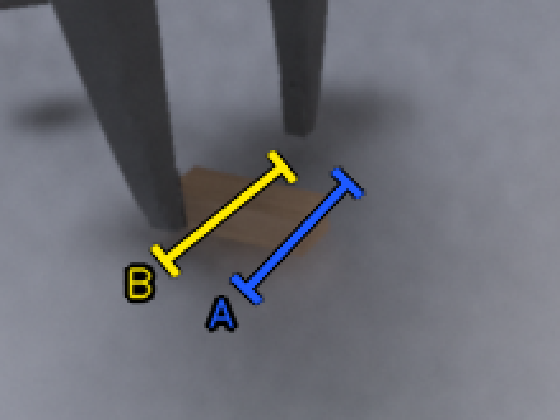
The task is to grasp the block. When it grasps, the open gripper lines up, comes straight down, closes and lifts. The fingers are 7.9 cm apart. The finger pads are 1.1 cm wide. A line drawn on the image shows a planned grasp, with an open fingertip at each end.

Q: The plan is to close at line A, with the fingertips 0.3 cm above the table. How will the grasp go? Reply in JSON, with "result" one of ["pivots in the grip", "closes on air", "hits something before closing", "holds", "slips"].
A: {"result": "holds"}
